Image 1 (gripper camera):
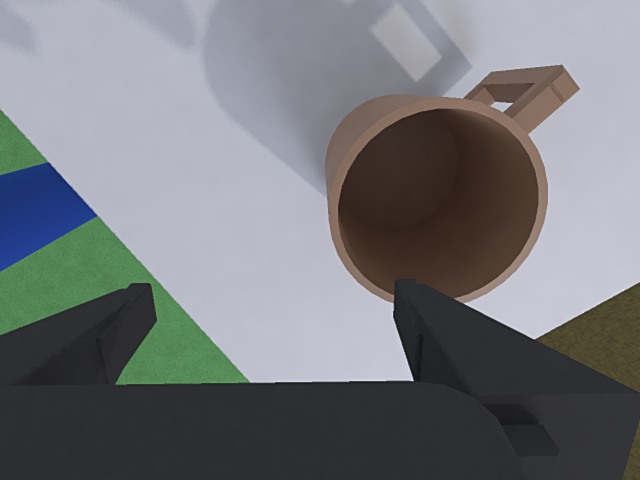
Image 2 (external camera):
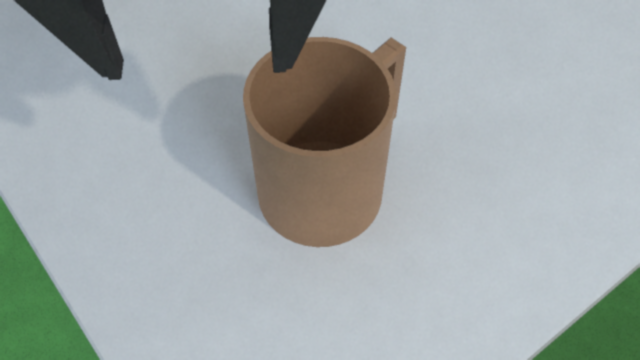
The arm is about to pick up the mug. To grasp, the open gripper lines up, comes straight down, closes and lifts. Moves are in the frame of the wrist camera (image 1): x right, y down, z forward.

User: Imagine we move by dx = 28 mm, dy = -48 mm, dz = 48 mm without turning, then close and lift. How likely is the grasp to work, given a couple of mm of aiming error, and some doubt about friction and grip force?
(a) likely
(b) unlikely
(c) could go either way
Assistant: a

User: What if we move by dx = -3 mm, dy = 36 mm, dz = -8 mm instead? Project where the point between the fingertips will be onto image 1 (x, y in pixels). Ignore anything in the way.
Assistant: (261, 432)

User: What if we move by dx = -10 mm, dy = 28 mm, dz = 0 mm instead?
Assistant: (240, 393)

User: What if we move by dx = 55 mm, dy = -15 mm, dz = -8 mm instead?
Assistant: (467, 251)

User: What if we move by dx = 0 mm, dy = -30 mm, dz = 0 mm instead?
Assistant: (274, 200)

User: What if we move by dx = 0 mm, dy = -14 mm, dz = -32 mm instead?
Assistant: (258, 259)

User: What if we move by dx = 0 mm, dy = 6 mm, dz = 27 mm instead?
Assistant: (282, 306)

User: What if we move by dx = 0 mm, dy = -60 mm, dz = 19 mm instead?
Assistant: (280, 115)

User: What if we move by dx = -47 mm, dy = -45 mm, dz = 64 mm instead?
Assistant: (184, 179)
